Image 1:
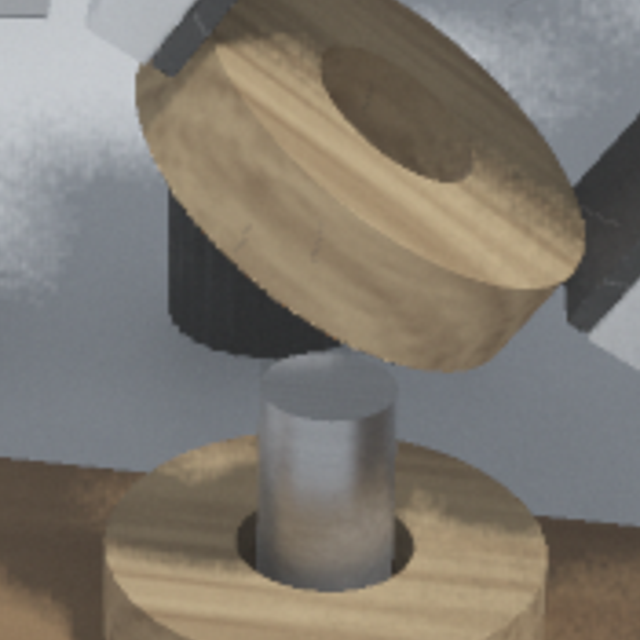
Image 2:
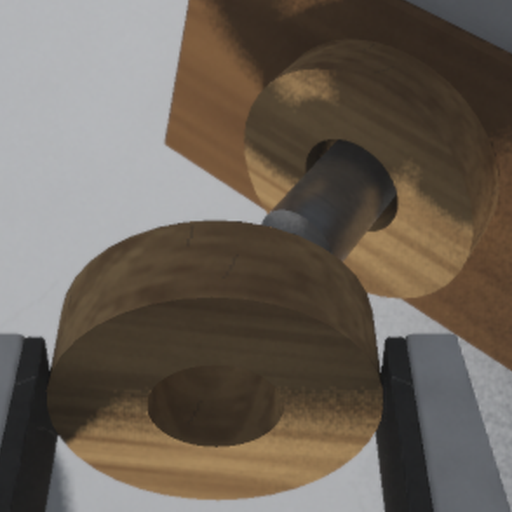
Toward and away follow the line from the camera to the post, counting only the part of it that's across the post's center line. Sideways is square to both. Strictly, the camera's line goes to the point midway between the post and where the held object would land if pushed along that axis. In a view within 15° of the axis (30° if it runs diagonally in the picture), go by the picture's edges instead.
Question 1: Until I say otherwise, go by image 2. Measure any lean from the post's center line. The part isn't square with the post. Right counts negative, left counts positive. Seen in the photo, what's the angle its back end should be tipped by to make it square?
33°
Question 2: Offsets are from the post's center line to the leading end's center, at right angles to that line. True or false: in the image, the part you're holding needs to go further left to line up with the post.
False
